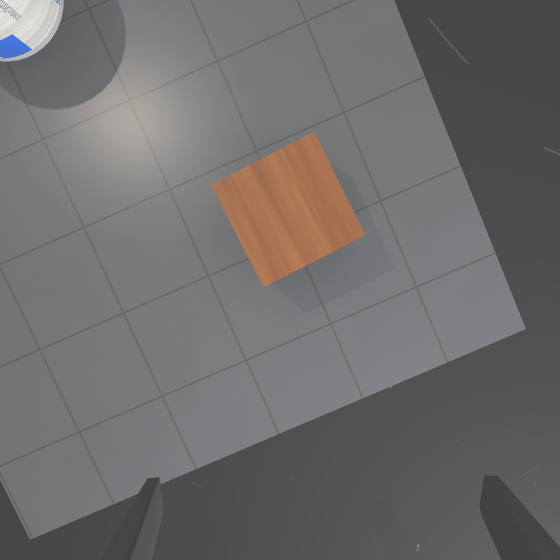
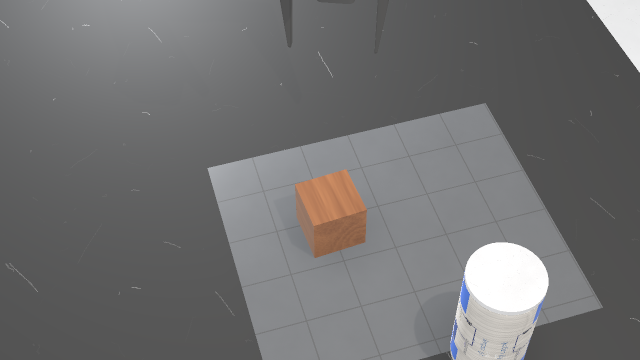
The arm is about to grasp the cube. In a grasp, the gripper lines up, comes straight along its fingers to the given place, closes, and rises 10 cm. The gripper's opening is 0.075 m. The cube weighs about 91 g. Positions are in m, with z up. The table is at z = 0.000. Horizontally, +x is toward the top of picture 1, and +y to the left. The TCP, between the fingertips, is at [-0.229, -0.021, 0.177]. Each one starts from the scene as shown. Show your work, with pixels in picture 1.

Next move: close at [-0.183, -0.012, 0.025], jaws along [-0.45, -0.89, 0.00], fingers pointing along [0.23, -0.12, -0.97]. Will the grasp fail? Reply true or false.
Open fingertips: [216, 232] and [344, 297]
Their height above the table: 0.025 m
Way in: clear.
The fingers overlap it by 0.030 m from their tips.
They meet a corner or a slope.
That's too steep for friction to hold.
Answer: true

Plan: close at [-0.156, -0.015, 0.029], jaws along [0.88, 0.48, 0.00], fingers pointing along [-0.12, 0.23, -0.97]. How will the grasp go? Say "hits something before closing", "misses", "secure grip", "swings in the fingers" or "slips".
Open fingertips: [250, 146] and [321, 276]
Their height above the table: 0.029 m
Way in: clear.
The fingers overlap it by 0.026 m from their tips.
Width at the pads: 0.053 m
Once gripped, the pads press on it head-on.
Weight: about 91 g
Center of mass: [287, 213]
The pads can hold that.
Answer: secure grip

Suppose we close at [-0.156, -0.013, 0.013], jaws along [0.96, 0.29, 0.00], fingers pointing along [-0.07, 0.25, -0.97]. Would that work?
Open fingertips: [261, 147] and [301, 281]
Their height above the table: 0.013 m
Way in: clear.
The fingers overlap it by 0.043 m from their tips.
Width at the pads: 0.057 m
Once gripped, the pads press on it about 10° from head-on.
Weight: about 91 g
Center of mass: [287, 213]
The pads can hold that.
Answer: Yes

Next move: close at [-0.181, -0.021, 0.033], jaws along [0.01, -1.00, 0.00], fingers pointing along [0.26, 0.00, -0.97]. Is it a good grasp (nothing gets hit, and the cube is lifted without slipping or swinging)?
Open fingertips: [224, 262] and [372, 261]
Their height above the table: 0.033 m
Way in: clear.
The fingers overlap it by 0.022 m from their tips.
They meet a corner or a slope.
That's too steep for friction to hold.
Answer: No

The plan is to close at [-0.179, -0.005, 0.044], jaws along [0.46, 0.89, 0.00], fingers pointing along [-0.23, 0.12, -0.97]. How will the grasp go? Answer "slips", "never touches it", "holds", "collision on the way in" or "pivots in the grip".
Open fingertips: [197, 223] and [334, 295]
Their height above the table: 0.044 m
Way in: clear.
The fingers overlap it by 0.011 m from their tips.
They meet a corner or a slope.
That's too steep for friction to hold.
Answer: slips

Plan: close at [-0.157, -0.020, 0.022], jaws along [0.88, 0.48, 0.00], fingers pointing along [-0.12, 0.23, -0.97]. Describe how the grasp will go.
Open fingertips: [259, 151] and [328, 277]
Their height above the table: 0.022 m
Way in: clear.
The fingers overlap it by 0.034 m from their tips.
Width at the pads: 0.053 m
Once gripped, the pads press on it head-on.
Weight: about 91 g
Center of mass: [287, 213]
The pads can hold that.
Answer: It's held firmly, and lifts cleanly.
